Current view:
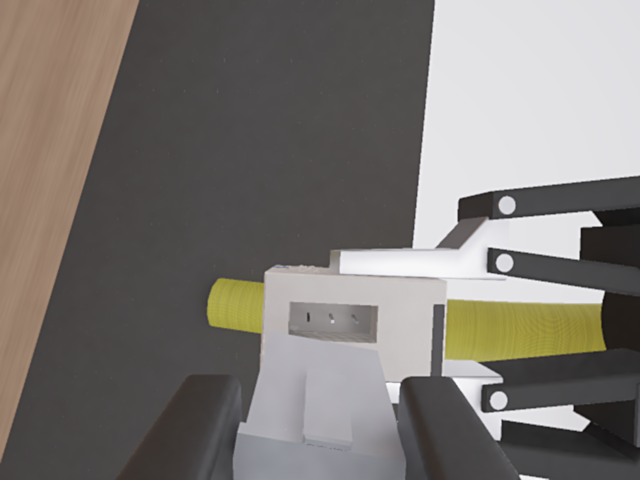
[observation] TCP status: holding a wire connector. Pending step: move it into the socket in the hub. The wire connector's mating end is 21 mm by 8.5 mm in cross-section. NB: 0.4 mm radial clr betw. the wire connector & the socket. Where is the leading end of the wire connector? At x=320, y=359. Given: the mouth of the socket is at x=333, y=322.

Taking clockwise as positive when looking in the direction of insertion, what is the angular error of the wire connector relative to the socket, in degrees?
8°

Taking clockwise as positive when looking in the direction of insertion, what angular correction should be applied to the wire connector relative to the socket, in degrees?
-8°

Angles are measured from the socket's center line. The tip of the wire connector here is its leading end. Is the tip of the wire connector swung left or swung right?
It's swung right.

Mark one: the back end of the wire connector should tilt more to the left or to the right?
right

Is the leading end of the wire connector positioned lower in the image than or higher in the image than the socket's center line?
lower

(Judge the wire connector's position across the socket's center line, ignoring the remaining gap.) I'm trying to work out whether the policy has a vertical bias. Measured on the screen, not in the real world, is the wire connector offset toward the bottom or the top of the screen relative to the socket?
Bottom

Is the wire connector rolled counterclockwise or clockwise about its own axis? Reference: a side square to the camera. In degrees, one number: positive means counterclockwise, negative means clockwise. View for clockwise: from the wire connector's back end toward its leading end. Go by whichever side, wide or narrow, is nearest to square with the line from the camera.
-11

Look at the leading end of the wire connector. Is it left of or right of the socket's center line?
left

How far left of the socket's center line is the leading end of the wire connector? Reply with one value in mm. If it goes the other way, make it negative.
3.7

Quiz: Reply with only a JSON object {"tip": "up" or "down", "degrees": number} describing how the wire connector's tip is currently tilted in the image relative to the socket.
{"tip": "up", "degrees": 15}
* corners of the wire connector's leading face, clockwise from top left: x=270, y=330, x=377, y=349, x=367, y=388, x=263, y=369
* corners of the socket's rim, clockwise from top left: x=289, y=301, x=378, y=305, x=376, y=343, x=287, y=339
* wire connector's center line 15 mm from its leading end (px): x=319, y=407

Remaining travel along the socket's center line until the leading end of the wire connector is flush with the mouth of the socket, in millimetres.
Can't tell exactly from nearly end-on: about 15 to 27 mm. A look from the side would settle it.
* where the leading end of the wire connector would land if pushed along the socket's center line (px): x=317, y=337
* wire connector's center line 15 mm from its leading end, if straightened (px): x=322, y=385
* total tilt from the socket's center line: 15°
